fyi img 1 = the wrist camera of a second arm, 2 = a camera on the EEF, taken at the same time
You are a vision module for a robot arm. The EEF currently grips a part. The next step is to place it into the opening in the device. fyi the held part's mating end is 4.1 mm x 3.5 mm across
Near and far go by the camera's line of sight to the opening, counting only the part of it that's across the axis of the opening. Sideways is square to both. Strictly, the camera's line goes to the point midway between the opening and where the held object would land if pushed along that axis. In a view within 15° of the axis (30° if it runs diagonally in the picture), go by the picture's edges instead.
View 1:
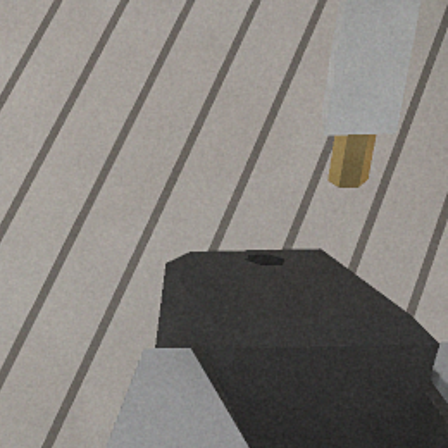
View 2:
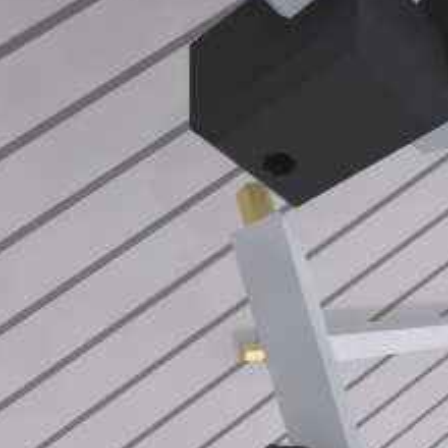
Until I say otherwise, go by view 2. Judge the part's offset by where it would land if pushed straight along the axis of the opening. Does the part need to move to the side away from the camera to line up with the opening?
Yes

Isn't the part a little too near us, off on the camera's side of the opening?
Yes

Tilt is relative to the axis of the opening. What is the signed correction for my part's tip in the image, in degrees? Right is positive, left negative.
12°

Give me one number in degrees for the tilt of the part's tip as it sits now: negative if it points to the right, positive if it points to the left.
+12°

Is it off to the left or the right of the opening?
left

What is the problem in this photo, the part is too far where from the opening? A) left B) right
A

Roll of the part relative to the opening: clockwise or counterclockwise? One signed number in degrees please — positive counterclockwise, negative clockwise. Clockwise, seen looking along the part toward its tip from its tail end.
-18
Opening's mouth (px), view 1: [265, 259]
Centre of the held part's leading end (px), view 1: [347, 181]
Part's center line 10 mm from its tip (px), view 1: [362, 91]
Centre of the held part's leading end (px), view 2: [252, 192]
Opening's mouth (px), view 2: [279, 165]
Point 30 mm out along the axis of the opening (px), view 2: [288, 371]
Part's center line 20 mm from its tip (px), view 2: [294, 335]
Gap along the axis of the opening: 9 mm
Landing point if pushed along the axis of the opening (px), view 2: [250, 129]
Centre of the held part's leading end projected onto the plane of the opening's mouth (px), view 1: [329, 262]
